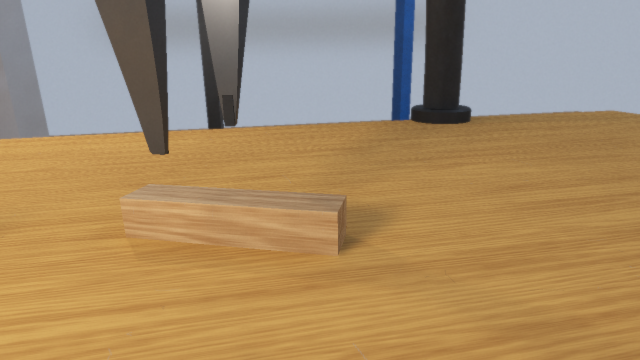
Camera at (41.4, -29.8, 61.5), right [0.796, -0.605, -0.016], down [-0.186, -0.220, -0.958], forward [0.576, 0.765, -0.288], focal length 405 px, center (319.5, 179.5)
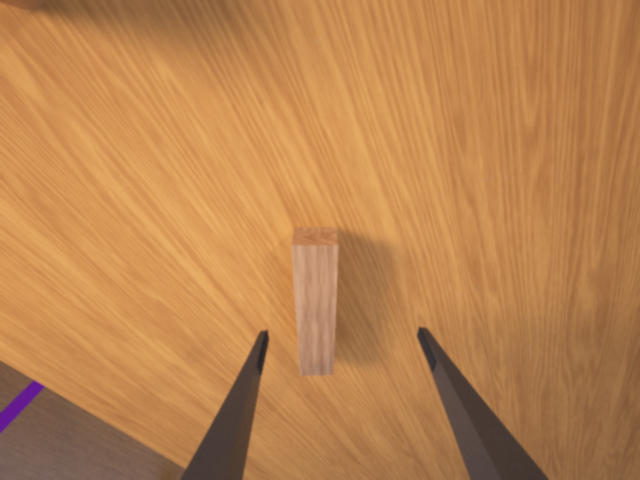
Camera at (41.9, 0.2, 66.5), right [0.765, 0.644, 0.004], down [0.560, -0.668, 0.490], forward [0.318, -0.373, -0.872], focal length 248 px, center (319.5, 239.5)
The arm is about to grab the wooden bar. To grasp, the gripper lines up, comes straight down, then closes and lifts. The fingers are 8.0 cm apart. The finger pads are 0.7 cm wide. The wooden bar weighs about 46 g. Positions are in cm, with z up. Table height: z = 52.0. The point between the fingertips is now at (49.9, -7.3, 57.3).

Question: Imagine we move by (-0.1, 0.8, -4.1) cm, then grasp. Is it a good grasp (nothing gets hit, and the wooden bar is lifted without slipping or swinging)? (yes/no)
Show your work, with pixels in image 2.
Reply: Open fingertips: (285, 277) and (405, 274)
Their height above the table: 1.2 cm
Way in: clear.
The fingers overlap it by 1.1 cm from their tips.
Width at the pads: 2.8 cm
Once gripped, the pads press on it about 10° from head-on.
Weight: about 46 g
Center of mass: (316, 309), 3.0 cm horizontally from the middle of where it's gripped
The pads can hold that.
Answer: yes
